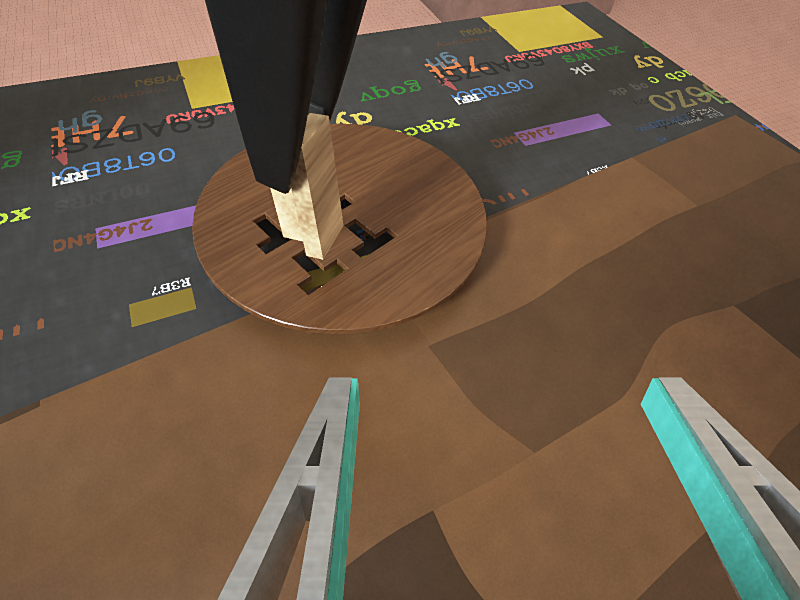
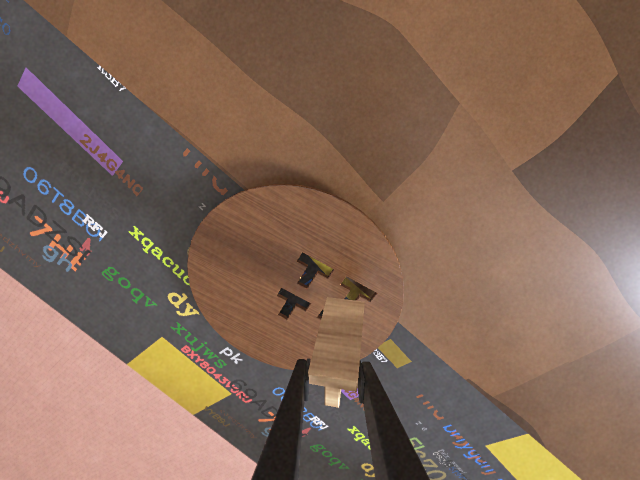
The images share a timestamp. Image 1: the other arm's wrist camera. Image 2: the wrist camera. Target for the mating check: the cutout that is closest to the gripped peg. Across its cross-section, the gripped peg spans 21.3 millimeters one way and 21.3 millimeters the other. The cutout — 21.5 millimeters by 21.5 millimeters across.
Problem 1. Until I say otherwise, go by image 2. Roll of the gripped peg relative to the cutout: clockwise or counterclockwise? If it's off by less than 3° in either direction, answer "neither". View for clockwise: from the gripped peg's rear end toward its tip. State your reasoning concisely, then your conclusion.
Across its tip, its midline runs from x=327, y=310 to x=362, y=315
Matched to the cutout, that would run from x=329, y=304 to x=359, y=320
So it's rolled about 28° counterclockwise
Answer: Counterclockwise

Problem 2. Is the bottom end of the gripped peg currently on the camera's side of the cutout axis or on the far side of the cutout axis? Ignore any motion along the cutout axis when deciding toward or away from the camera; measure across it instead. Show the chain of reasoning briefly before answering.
Image 2: tip at x=344, y=312, cutout at x=352, y=297
Image 1: tip at x=310, y=237, cutout at x=312, y=266
Let g be the gap along the axis, d the offset away from image 2's camera, and s the offset to the right in image 2
s ≈ -3.6 mm
In image 2 it looks 9.3 mm out along the axis: 0.59 g + 0.81 d + 0.01 s = 9.3
In image 1 it looks 0.6 mm across the axis (right is positive): -0.85 d - 0.52 s = 0.6
Solving: g = 13.8 mm, d = 1.5 mm
Answer: Far side

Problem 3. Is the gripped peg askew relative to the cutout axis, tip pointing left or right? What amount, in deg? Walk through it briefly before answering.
Tip at x=344, y=312
50 mm back along its center line: x=332, y=391
If it were straight, that would be at x=337, y=386
The difference has a component of 4.9 px left
At about 2.31 px/mm, that's 4.9 / 2.31 = 2.1 mm
Its rear end leans asin(2.1 / 50) = 2° that way, so its tip points right
Answer: Right, 2°

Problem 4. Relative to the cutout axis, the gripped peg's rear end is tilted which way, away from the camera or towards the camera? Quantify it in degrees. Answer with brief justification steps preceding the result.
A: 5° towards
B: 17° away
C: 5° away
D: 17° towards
If it were straight, the gripped peg would be seen about 39° from end-on
It's seen about 44° from end-on
Its rear end leans 44 - 39 = 5° away from the camera, so its tip points towards the camera
Answer: C

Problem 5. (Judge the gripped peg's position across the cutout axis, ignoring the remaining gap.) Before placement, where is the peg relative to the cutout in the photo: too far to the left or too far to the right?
It's too far to the left.
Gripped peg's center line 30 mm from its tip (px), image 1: x=297, y=177
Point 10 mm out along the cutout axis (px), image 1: x=310, y=251
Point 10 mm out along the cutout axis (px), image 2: x=351, y=307
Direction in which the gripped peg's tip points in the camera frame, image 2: [0.19, -0.51, 0.84]
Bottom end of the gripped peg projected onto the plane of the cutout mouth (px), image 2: x=346, y=298
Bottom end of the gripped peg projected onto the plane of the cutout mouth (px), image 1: x=313, y=259
